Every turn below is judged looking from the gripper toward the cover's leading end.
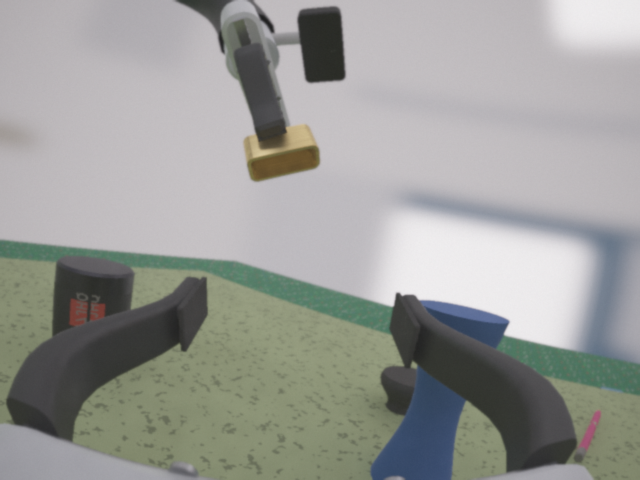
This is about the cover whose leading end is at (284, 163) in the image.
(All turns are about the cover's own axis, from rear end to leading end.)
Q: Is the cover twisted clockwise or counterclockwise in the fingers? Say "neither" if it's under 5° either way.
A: Counterclockwise
